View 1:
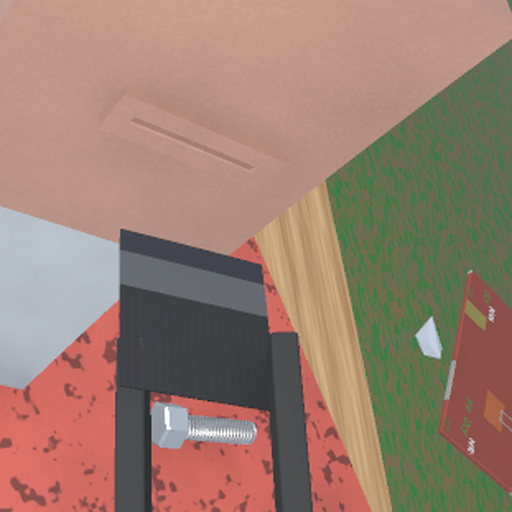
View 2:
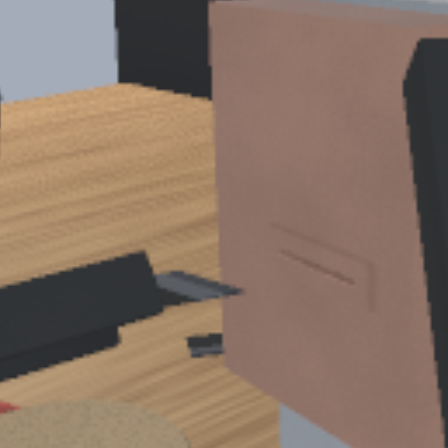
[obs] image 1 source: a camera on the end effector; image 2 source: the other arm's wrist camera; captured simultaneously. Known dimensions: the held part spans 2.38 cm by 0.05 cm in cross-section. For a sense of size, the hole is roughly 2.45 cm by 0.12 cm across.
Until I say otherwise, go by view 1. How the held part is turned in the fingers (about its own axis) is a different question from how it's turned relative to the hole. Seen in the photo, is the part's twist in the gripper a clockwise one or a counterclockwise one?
It's a clockwise twist.
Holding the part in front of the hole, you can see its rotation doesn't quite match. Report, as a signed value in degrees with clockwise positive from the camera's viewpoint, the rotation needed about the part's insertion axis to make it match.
+7 degrees
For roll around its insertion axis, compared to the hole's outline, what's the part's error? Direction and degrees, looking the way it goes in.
Counterclockwise 7°
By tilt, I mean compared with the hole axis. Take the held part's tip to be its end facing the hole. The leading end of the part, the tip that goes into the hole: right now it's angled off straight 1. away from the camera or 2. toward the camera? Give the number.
1
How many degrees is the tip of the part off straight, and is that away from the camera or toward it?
5°, away from the camera
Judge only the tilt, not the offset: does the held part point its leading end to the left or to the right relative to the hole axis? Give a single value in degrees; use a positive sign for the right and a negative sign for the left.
-2
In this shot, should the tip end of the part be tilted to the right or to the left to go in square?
It should be tilted to the right.
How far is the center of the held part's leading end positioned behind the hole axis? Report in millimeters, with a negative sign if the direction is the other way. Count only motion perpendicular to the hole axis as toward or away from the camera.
-3.0
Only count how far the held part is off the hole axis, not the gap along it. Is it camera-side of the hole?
Yes.
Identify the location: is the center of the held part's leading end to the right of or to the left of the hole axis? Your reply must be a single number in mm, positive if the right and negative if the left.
-0.4
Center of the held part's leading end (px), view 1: [193, 247]
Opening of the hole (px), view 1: [194, 145]
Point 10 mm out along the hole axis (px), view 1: [195, 191]
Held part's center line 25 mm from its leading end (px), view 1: [202, 393]
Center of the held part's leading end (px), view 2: [210, 280]
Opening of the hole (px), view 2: [313, 266]
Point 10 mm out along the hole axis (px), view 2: [273, 278]
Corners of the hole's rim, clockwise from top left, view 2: [278, 248], [352, 280], [353, 286], [278, 253]
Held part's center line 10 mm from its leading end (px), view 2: [163, 289]
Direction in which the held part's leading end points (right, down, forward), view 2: [0.81, -0.04, 0.59]
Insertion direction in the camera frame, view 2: [0.80, -0.12, 0.59]
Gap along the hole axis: 23.1 mm
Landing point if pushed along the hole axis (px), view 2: [307, 253]
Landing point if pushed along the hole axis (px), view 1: [192, 134]
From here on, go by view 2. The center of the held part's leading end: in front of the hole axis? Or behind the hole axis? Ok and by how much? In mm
Behind, 0.8 mm
